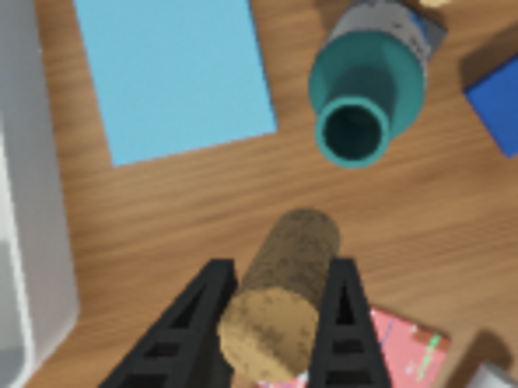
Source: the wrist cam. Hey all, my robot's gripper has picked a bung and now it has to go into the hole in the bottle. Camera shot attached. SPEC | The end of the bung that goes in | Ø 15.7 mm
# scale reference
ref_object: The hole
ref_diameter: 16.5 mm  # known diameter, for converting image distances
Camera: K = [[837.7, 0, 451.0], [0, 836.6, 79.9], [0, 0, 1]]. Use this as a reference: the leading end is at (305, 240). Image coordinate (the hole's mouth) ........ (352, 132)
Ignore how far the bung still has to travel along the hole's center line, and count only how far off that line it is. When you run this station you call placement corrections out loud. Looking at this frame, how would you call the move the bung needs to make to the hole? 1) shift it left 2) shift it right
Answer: 2

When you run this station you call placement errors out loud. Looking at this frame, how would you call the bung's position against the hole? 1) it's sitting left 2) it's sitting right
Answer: 1
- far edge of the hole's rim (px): (343, 159)
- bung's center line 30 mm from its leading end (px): (277, 318)
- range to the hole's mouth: 23.2 cm
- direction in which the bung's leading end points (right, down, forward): [-0.02, -0.24, 0.97]
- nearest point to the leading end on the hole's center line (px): (318, 235)
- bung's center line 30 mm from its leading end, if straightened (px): (277, 318)
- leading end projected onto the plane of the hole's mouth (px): (343, 136)
